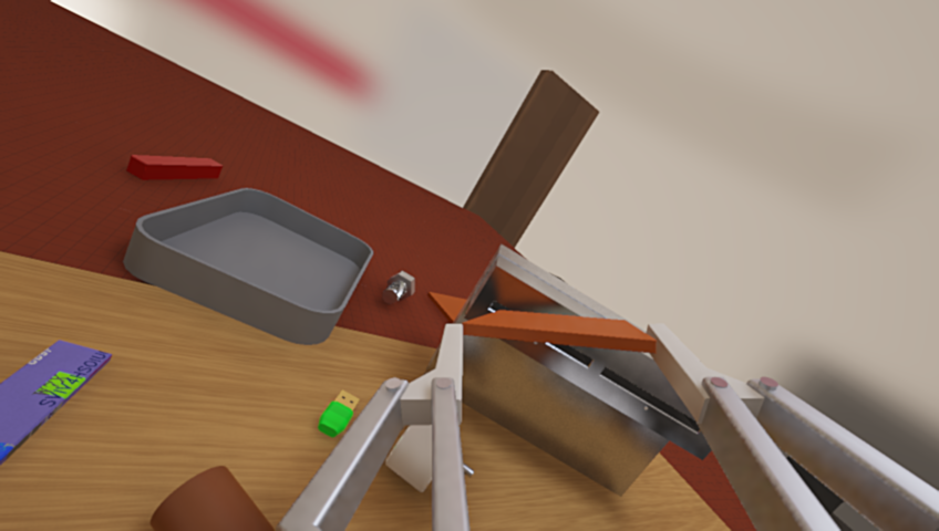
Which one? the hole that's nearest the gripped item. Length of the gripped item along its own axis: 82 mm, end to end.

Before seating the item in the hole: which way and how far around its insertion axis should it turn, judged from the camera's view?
clockwise 29.5°

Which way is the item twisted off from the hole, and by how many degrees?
Counterclockwise, 29.5°

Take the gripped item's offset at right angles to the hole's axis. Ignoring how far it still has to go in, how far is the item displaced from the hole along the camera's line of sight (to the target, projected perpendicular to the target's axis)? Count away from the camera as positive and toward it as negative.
-12 mm

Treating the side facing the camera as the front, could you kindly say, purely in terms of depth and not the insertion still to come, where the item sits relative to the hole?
In front of it

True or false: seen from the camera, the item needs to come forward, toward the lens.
False

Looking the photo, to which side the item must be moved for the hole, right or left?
Left

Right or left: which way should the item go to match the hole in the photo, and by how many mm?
Left, 13 mm

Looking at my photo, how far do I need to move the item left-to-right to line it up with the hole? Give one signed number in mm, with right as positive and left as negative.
-13 mm

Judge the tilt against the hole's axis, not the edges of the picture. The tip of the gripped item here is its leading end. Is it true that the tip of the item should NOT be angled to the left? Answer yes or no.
no

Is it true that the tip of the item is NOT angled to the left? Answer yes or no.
yes

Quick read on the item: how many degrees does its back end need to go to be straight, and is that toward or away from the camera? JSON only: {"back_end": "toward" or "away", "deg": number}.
{"back_end": "away", "deg": 16.2}
